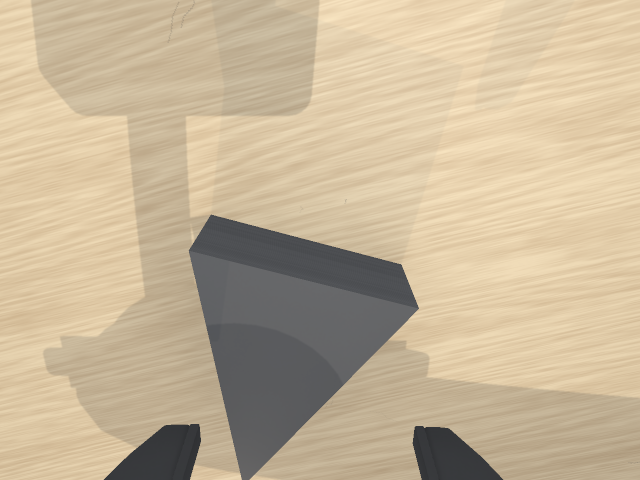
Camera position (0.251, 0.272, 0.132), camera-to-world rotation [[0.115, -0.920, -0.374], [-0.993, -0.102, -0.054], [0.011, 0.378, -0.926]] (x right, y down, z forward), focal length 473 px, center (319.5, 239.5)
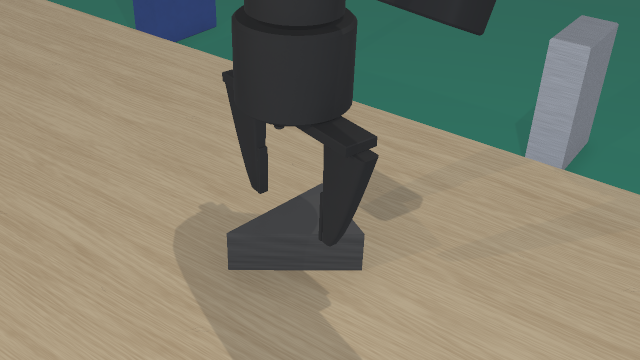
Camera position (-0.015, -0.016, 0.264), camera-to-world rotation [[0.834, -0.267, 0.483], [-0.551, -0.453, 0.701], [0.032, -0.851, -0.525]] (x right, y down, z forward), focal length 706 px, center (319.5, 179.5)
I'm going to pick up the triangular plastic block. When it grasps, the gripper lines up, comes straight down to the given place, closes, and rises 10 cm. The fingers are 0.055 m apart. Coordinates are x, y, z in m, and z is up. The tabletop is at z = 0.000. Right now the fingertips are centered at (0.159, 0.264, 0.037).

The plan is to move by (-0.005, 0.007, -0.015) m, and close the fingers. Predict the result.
It's held firmly, and lifts cleanly.

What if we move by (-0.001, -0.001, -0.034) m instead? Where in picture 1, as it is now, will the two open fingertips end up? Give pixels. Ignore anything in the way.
(226, 356) and (395, 358)

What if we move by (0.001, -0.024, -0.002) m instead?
(293, 430) and (499, 432)

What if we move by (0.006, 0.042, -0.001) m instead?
(30, 398) and (251, 401)

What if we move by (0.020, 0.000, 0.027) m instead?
(170, 460) and (460, 462)

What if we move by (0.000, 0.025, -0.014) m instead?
(123, 388) and (318, 390)
